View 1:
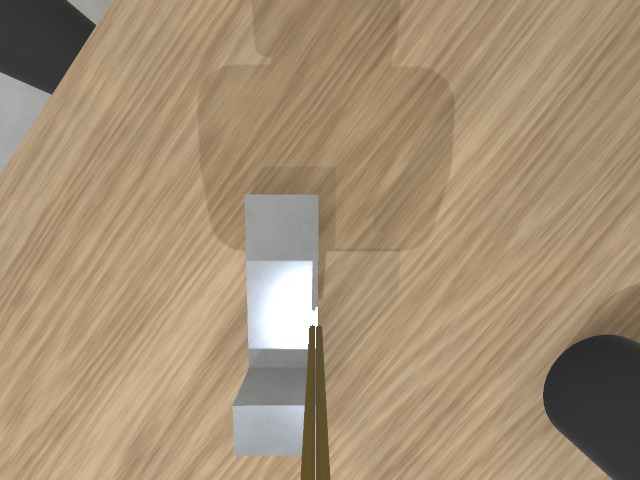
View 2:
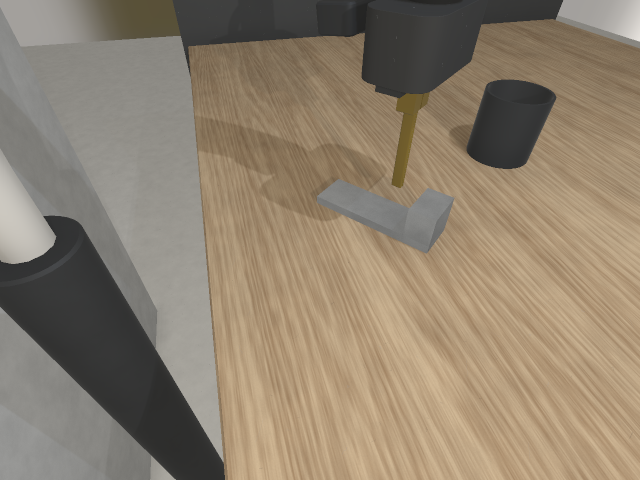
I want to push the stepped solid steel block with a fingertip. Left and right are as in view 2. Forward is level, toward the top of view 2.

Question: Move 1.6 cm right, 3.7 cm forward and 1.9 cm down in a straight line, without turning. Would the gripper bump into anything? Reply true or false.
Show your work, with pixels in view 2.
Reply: Path of the gripper's tip: (397, 185) to (403, 180)
Height above the table: 3.2 cm to 1.3 cm
Nothing is in the way.
Answer: false
